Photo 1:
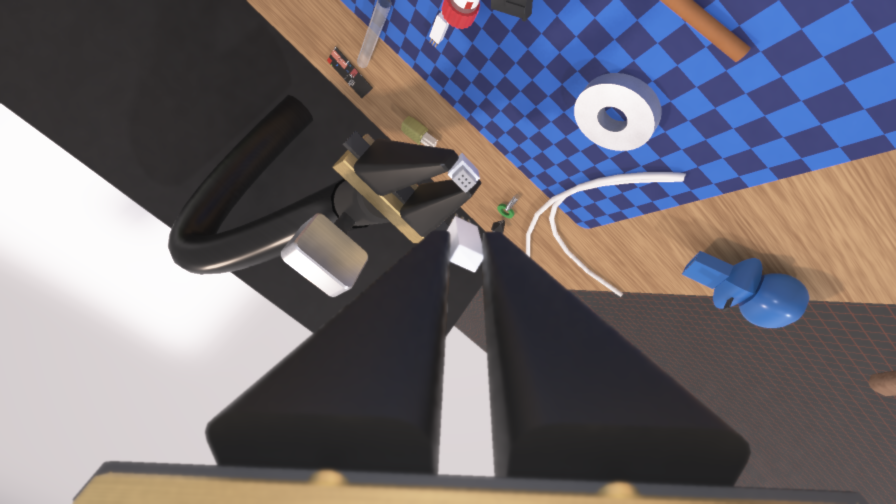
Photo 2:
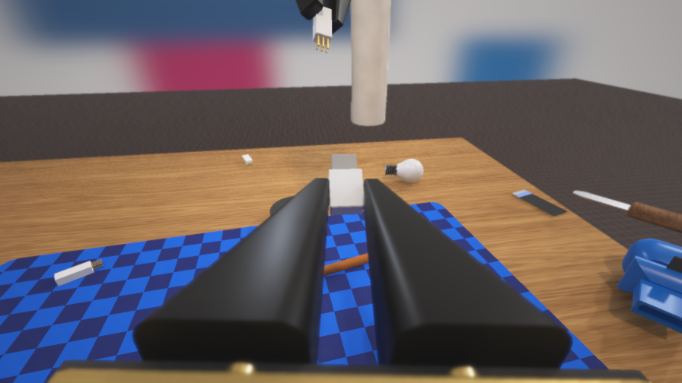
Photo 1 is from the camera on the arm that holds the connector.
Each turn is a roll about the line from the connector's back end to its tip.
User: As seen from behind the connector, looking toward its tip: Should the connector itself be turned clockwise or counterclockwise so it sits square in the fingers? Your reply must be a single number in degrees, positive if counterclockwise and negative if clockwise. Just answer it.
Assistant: 27
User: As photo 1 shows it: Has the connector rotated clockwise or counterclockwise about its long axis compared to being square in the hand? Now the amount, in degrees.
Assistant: 27 degrees clockwise
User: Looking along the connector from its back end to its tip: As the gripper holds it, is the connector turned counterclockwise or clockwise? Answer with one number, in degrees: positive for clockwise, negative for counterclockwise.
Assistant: 27
